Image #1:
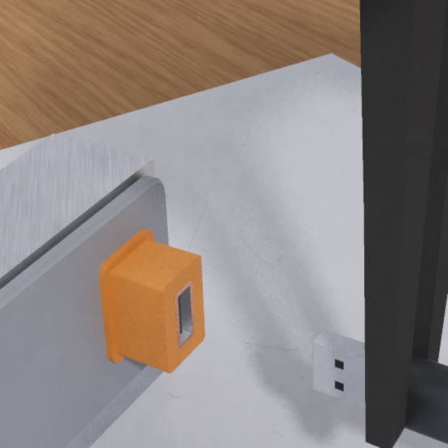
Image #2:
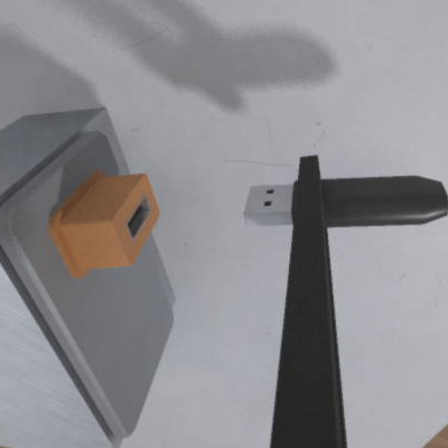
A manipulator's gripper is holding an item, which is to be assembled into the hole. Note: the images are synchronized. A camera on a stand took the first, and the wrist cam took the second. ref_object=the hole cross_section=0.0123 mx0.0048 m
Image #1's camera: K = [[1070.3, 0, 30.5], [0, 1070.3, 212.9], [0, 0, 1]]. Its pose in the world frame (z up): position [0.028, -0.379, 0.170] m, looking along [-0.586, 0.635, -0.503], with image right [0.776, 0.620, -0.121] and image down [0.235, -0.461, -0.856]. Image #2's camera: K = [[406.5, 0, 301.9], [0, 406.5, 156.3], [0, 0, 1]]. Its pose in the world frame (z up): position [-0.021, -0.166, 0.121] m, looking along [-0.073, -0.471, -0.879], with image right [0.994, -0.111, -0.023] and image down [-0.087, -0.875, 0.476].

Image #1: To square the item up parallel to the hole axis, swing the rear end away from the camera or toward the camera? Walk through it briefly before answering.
If it were straight, the item would be seen about 71° from end-on
It's seen about 68° from end-on
Its rear end leans 71 - 68 = 3° toward the camera, so its tip points away from the camera
Final answer: Away

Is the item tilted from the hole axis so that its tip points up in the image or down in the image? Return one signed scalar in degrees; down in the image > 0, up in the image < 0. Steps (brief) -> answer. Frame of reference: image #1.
Tip at [317, 359]
20 mm back along its center line: [417, 394]
If it were straight, that would be at [419, 393]
The difference has a component of 1.6 px down in the image
At about 5.47 px/mm, that's 1.6 / 5.47 = 0.3 mm
Its rear end leans asin(0.3 / 20) = 1° that way, so its tip points up in the image
Final answer: -1

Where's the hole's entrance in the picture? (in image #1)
[185, 314]

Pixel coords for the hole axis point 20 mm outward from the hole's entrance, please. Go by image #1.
[271, 343]

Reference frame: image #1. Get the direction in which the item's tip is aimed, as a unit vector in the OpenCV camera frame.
[-0.75, -0.24, 0.62]

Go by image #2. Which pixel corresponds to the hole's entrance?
[139, 216]

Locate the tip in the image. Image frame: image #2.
[248, 205]

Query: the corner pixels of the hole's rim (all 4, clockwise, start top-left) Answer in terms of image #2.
[144, 196], [149, 210], [132, 239], [126, 224]

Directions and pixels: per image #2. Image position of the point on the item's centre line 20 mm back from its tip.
[325, 202]

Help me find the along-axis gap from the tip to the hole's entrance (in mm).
29.6 mm

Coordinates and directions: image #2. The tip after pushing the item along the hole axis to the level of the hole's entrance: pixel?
[138, 214]

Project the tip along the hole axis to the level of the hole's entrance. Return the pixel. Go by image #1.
[186, 314]
